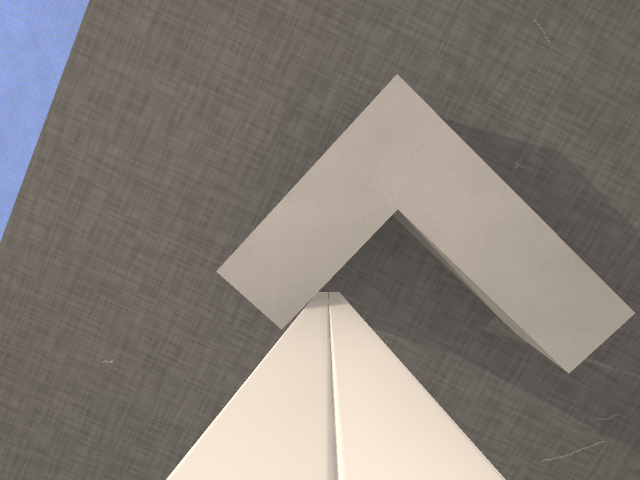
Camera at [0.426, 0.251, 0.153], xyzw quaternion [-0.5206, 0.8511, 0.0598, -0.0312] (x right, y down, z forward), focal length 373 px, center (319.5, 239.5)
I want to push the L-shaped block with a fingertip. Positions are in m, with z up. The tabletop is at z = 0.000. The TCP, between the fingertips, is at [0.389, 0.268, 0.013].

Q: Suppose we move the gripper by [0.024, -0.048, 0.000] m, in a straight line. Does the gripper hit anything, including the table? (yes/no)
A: yes
